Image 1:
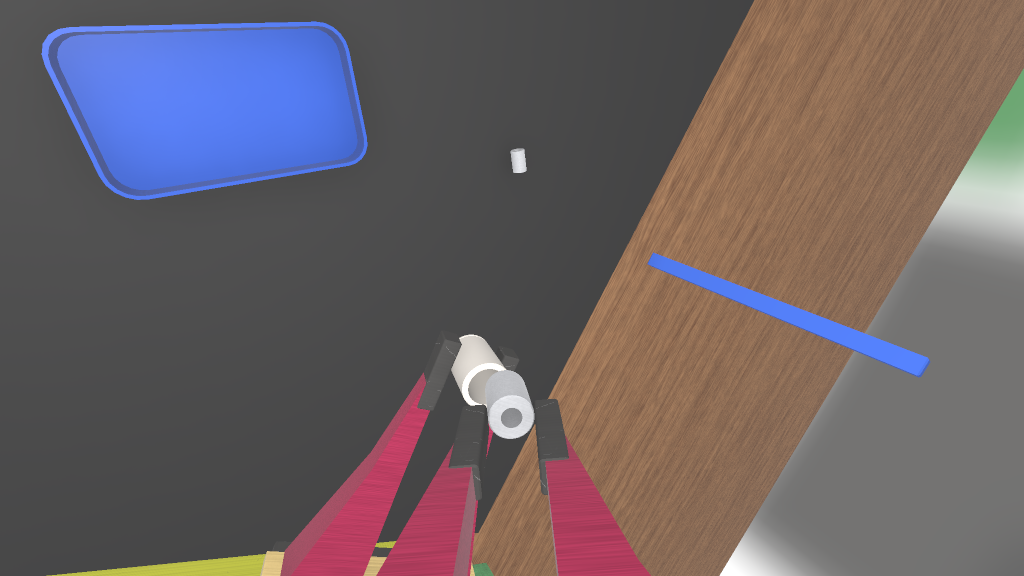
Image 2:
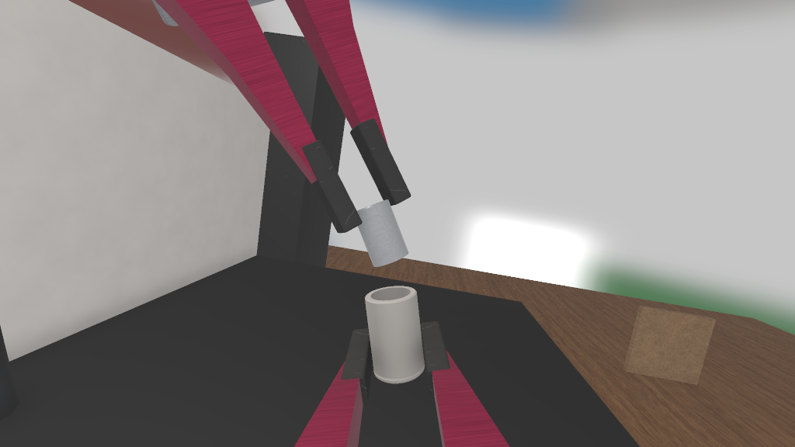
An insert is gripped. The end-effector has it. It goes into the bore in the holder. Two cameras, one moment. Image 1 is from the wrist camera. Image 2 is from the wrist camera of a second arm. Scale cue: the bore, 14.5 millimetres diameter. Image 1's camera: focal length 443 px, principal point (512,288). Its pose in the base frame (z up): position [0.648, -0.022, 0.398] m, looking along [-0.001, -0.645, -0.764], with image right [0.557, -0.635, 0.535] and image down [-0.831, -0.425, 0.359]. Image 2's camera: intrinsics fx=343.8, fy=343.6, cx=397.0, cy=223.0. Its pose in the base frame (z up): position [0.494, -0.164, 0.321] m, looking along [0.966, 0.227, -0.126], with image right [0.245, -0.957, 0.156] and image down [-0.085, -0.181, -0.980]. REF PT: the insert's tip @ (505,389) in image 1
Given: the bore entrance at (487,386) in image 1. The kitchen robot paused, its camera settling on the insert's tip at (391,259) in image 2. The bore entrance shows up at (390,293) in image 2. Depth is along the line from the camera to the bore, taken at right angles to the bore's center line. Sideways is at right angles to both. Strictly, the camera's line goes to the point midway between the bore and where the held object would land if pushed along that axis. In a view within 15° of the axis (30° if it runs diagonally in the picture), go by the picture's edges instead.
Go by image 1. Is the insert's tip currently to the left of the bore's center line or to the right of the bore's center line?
right
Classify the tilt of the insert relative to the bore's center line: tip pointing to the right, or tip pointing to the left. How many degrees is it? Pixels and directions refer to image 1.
9° right
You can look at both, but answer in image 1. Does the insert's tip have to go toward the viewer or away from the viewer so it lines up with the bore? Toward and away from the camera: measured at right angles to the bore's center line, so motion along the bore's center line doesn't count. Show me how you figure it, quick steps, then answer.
Image 1: tip at (505,389), bore at (487,386)
Image 2: tip at (391,259), bore at (390,293)
Let g be the gap along the axis, d the offset away from image 1's camera, and s the offset to the right in image 1
s ≈ 5.0 mm
In image 1 it looks 4.0 mm out along the axis: 0.54 g + 0.84 d - 0.02 s = 4.0
In image 2 it looks 12.5 mm out along the axis: 0.95 g - 0.2 d + 0.22 s = 12.5
Solving: g = 11.5 mm, d = -2.5 mm
Final answer: away
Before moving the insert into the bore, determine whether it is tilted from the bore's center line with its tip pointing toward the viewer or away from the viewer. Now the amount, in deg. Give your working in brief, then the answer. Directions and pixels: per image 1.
If it were straight, the insert would be seen about 34° from end-on
It's seen about 23° from end-on
Its back end leans 34 - 23 = 11° toward the viewer, so its tip points away from the viewer
Final answer: 11° away
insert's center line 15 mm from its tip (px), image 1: (509,408)
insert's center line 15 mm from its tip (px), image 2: (376,222)
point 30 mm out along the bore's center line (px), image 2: (381,211)
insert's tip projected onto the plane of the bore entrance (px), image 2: (394,288)
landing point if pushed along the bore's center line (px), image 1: (495,374)
